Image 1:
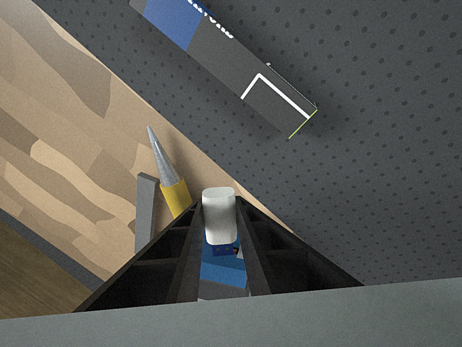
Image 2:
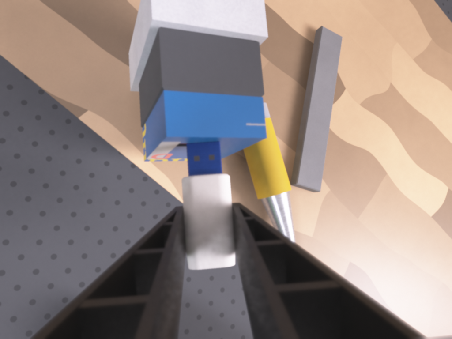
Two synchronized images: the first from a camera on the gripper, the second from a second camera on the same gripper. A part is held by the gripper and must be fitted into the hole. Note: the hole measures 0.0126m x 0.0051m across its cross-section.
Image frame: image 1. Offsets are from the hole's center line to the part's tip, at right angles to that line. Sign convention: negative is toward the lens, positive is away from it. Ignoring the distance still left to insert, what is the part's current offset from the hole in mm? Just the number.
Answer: -2.4

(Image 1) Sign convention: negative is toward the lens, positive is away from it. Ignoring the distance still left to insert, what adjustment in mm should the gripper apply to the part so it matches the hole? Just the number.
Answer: 2.4

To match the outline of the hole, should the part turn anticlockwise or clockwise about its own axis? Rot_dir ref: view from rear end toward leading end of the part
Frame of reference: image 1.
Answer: Clockwise

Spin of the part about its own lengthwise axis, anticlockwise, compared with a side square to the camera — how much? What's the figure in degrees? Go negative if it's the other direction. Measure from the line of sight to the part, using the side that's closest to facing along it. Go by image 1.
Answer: -1

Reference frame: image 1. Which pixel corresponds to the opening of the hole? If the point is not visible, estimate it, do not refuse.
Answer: (228, 249)

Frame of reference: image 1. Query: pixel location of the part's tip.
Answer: (222, 253)

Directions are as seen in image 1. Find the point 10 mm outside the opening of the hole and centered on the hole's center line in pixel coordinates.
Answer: (227, 237)

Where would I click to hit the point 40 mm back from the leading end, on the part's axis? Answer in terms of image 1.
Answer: (218, 197)

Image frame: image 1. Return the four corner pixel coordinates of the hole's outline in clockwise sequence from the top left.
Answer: (219, 244), (239, 248), (237, 254), (217, 250)

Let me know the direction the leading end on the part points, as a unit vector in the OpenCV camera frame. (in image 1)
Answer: [0.03, 0.88, 0.48]

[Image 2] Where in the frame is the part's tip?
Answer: (203, 143)

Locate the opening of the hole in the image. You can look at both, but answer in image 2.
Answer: (193, 144)

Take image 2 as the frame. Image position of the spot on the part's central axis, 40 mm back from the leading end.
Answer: (211, 256)

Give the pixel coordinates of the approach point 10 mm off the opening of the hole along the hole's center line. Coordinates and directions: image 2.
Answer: (195, 171)

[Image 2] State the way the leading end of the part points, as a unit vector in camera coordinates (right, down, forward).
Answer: [-0.08, -0.99, 0.12]

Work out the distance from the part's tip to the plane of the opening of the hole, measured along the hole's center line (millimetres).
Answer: 0.2 mm

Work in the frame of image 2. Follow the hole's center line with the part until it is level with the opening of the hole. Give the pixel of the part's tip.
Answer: (203, 142)

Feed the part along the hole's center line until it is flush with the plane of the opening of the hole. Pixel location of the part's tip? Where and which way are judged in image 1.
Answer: (222, 253)
